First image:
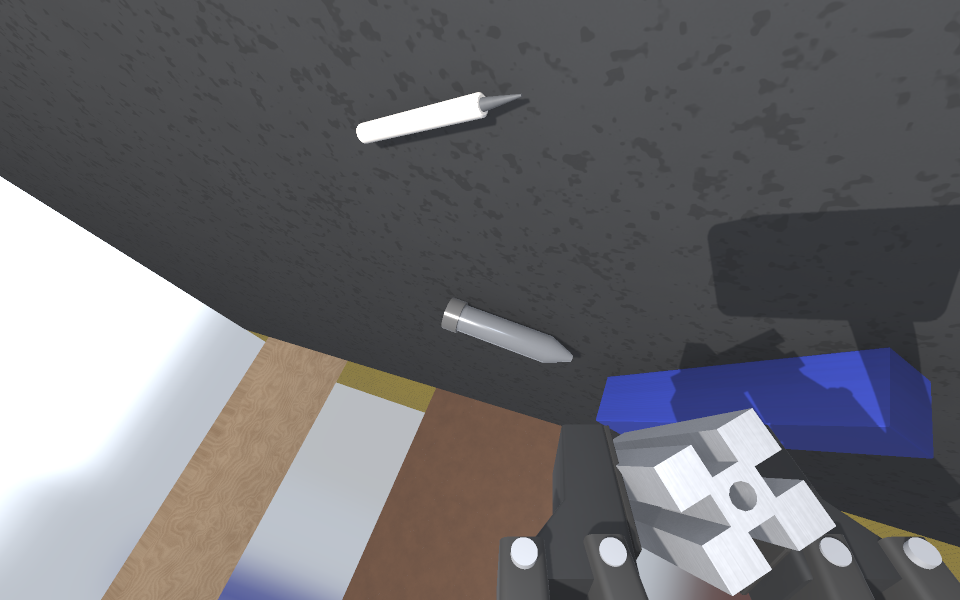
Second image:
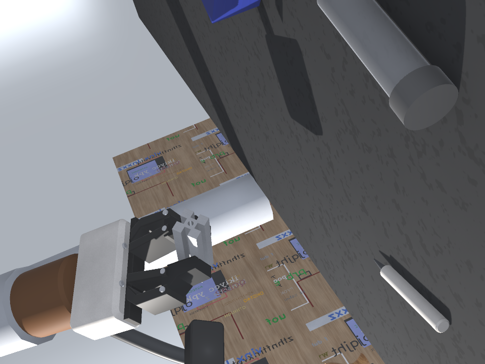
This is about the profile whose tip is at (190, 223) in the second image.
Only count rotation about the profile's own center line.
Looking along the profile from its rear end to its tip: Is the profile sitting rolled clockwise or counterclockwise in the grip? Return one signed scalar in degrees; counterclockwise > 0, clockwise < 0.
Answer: 28
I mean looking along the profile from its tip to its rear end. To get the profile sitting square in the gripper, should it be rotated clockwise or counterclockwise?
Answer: counterclockwise
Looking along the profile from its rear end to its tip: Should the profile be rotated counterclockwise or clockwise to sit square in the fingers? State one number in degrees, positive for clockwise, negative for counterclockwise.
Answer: 28
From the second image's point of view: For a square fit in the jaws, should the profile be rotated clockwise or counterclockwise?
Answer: counterclockwise
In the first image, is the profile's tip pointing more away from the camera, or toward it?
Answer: away
